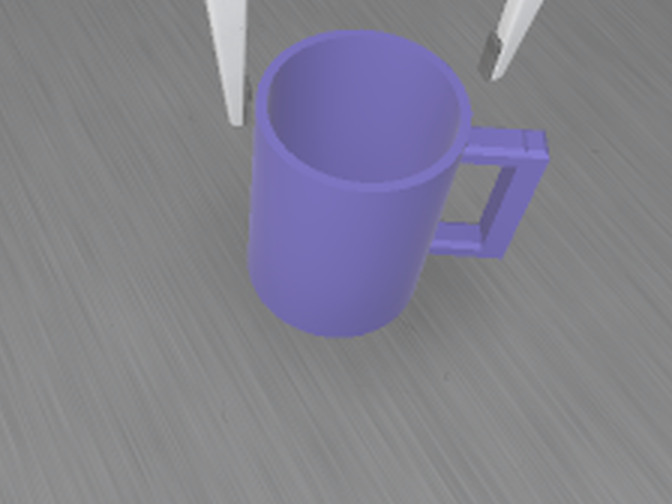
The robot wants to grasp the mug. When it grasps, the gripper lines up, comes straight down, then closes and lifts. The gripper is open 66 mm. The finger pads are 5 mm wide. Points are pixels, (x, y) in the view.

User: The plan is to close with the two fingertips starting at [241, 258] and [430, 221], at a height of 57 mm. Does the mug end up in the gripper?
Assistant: No.
